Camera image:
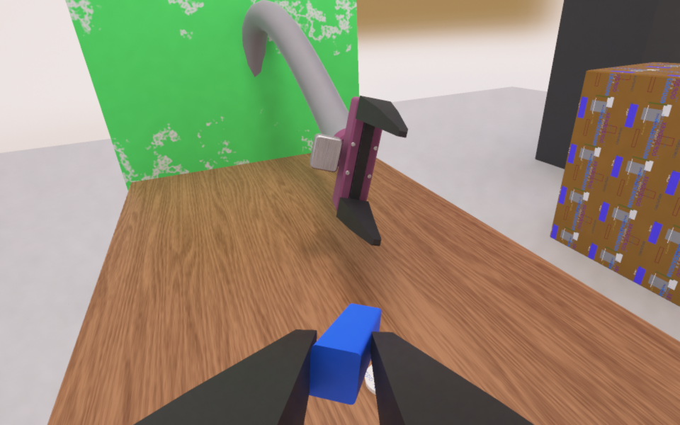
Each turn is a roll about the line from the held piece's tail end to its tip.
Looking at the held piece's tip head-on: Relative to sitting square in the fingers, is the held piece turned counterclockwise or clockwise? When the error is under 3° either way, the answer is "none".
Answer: counterclockwise
